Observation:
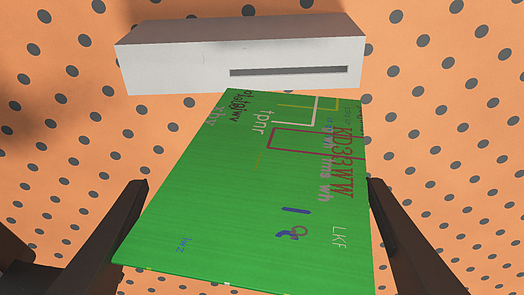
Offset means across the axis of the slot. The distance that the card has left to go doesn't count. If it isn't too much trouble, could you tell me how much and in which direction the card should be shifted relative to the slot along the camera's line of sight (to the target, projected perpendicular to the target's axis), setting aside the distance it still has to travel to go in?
2 mm away from the camera
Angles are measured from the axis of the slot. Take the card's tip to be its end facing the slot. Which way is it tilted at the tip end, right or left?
right
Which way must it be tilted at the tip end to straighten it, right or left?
left
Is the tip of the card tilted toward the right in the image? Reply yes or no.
yes
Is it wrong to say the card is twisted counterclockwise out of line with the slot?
Yes
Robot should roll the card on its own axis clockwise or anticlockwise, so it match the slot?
anticlockwise
